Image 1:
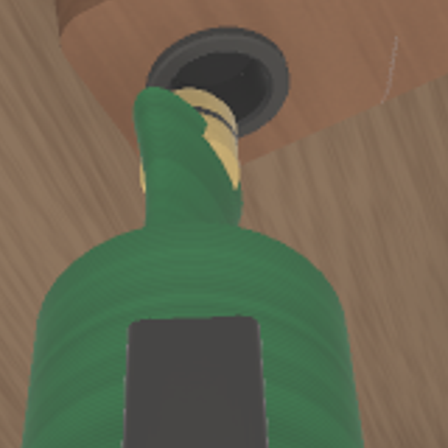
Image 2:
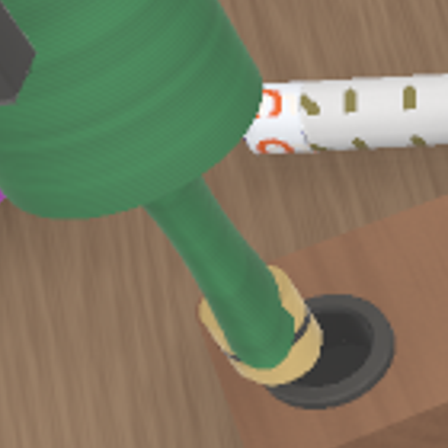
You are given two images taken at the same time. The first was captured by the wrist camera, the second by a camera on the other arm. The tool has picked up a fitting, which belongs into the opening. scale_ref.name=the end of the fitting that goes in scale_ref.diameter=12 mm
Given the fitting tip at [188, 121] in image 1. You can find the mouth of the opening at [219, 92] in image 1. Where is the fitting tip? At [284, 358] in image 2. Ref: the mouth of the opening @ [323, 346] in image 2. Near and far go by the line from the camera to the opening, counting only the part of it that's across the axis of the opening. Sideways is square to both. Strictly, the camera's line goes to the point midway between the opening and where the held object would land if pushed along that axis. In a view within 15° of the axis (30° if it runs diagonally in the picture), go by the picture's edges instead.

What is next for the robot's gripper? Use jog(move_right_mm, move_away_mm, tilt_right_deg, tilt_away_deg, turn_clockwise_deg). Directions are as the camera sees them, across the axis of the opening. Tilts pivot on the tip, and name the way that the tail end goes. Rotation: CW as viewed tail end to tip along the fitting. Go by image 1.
jog(4.6, -2.1, 6, 10, 0)
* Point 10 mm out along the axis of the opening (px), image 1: [233, 147]
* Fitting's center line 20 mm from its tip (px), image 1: [189, 218]
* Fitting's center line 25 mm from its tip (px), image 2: [195, 222]
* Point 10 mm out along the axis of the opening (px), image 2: [299, 302]
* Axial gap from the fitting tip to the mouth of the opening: 1.5 mm
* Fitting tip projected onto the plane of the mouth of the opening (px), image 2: [288, 364]
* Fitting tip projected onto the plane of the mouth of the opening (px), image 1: [187, 112]
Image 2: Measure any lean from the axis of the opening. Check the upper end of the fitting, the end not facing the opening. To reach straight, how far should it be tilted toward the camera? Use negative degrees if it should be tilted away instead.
11.7°
